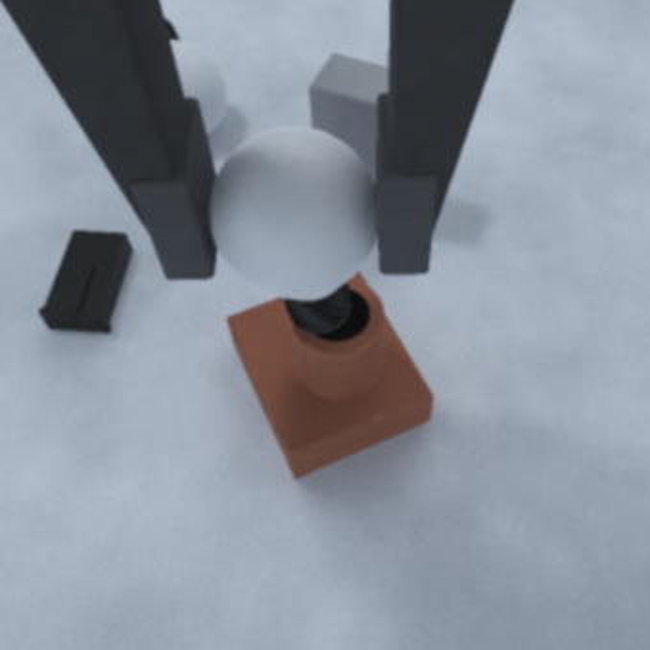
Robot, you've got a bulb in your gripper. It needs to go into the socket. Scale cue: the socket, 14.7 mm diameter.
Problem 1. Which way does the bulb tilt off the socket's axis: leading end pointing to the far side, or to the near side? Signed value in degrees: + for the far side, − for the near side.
3
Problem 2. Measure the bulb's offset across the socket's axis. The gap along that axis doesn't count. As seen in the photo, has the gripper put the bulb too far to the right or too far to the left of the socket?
It has put it too far to the left.
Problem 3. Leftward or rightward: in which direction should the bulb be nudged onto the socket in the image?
Rightward
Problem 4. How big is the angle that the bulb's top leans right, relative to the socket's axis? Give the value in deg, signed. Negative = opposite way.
-5
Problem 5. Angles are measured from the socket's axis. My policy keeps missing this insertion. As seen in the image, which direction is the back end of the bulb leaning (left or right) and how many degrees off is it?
Left, 5 degrees
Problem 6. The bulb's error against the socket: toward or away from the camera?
Toward
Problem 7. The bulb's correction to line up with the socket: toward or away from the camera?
Away
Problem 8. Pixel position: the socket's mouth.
[337, 313]
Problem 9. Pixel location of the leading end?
[319, 307]
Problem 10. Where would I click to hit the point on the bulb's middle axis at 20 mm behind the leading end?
[305, 252]
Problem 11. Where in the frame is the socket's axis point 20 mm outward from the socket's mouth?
[333, 255]
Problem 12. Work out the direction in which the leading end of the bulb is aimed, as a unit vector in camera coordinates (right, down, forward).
[0.09, 0.48, 0.87]
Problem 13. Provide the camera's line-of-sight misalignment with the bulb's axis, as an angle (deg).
33
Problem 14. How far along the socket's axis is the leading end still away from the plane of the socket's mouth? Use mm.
4.9 mm
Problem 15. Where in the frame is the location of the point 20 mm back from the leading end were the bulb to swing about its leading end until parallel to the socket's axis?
[313, 246]
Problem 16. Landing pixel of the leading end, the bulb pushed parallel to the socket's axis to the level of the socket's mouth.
[321, 320]
